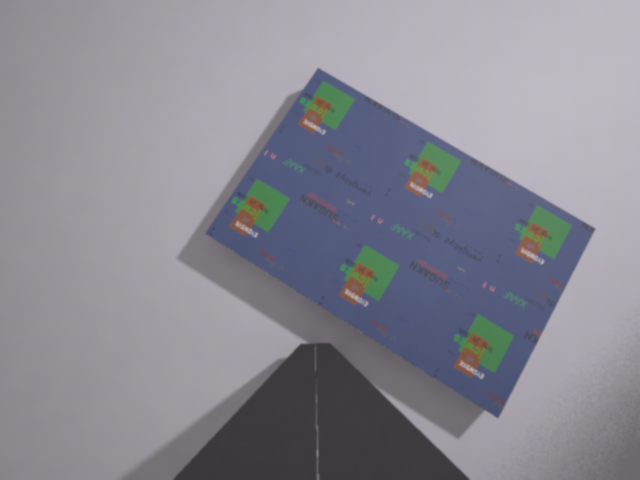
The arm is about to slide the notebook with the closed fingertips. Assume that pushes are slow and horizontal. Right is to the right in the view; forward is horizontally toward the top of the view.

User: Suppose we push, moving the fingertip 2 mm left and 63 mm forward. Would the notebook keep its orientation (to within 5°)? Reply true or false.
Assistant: false

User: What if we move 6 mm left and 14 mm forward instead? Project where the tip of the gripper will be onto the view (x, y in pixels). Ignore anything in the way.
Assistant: (302, 325)

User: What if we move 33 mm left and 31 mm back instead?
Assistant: (234, 442)

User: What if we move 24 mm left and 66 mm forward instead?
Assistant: (262, 205)

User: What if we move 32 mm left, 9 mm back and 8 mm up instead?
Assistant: (234, 389)
